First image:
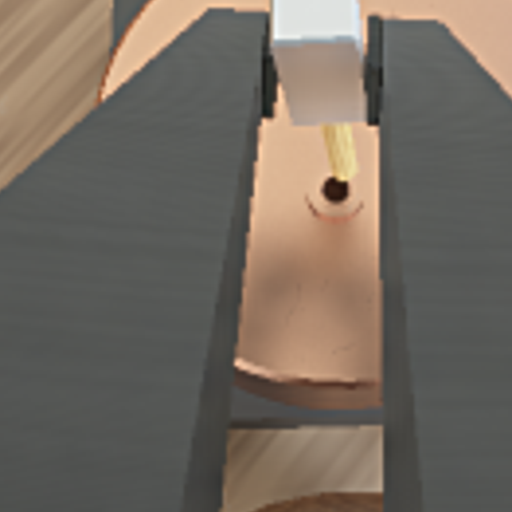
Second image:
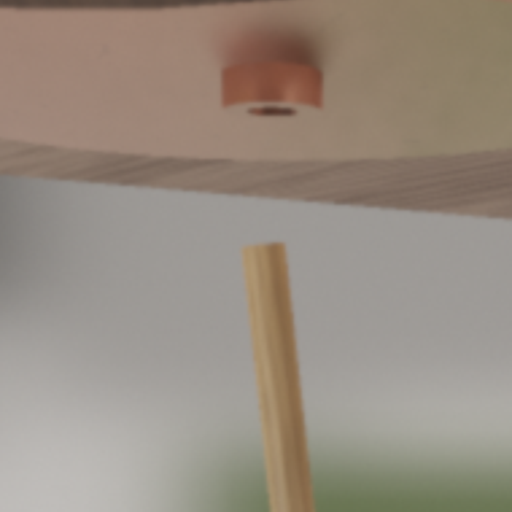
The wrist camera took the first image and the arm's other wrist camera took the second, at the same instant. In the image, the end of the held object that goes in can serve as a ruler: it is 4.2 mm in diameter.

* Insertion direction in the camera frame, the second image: [0.00, -0.99, -0.11]
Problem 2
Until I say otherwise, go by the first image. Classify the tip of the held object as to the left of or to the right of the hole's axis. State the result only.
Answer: Right
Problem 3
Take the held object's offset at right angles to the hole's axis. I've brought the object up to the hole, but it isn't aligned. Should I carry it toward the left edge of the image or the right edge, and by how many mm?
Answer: The left edge, 1.0 mm
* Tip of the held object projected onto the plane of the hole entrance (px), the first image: (341, 192)
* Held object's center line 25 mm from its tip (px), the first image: (331, 104)
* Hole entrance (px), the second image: (272, 111)
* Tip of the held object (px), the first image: (344, 167)
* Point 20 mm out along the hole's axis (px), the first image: (339, 148)
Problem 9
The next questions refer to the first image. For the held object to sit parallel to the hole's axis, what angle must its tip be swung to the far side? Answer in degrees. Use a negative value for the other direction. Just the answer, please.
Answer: 0.5
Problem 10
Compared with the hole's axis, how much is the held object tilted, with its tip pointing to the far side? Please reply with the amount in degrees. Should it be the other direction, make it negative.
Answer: -0.5
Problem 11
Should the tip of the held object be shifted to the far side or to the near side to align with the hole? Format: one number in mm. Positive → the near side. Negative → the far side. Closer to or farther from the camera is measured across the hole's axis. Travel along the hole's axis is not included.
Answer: -0.3
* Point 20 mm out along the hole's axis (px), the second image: (274, 329)
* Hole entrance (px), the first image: (335, 189)
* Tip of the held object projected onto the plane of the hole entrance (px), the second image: (262, 111)
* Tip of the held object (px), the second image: (263, 245)
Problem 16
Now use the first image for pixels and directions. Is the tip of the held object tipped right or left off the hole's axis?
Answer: Right
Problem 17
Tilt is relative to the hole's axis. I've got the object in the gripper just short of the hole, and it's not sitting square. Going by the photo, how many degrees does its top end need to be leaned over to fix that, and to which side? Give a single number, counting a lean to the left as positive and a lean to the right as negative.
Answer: -5.9°
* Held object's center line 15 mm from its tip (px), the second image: (281, 406)
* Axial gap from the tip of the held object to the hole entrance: 12.3 mm
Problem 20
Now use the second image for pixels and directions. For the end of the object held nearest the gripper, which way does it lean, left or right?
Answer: right
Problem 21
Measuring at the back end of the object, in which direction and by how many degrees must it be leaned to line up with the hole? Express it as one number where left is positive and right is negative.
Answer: +6.0°
